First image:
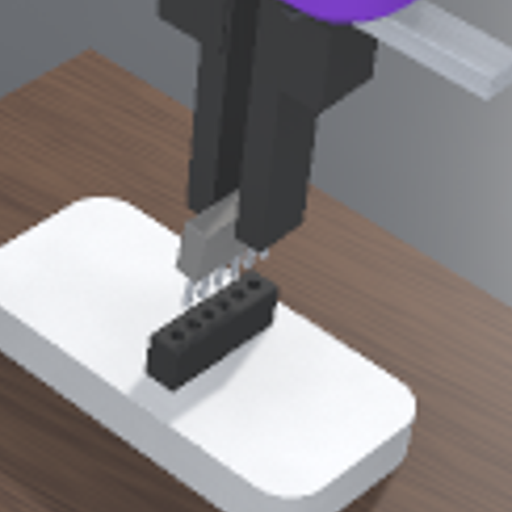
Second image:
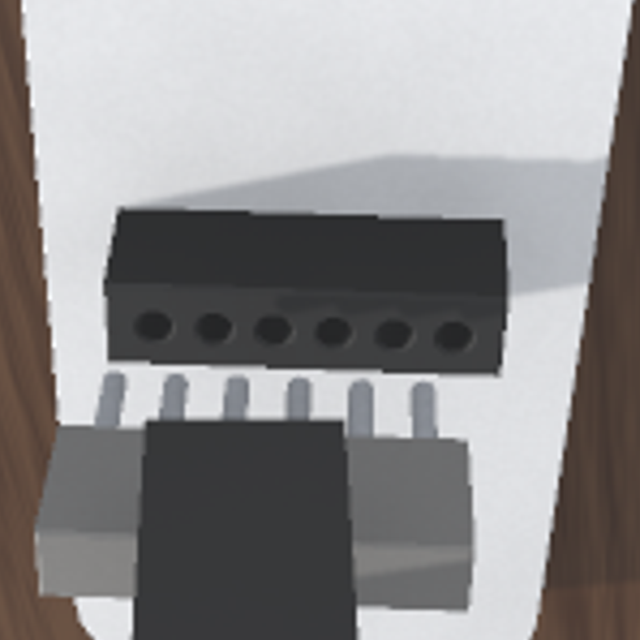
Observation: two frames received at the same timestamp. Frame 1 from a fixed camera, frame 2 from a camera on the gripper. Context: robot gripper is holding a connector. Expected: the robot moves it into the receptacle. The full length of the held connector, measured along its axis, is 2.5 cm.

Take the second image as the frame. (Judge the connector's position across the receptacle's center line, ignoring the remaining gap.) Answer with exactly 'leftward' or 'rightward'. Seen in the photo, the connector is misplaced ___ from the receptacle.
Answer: leftward

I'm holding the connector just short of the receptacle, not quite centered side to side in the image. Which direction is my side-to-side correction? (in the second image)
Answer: Rightward.

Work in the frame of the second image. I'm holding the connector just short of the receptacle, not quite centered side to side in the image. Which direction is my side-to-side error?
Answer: Leftward.

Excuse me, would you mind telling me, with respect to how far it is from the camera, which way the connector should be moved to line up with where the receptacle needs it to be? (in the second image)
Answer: Nearer the camera

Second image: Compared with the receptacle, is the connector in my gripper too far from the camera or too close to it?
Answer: It's too far from the camera.

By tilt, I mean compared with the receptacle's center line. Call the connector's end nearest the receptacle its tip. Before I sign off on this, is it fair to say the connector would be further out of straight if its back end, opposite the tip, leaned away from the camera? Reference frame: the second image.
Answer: No

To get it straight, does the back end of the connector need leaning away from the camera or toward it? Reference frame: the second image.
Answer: Away from the camera
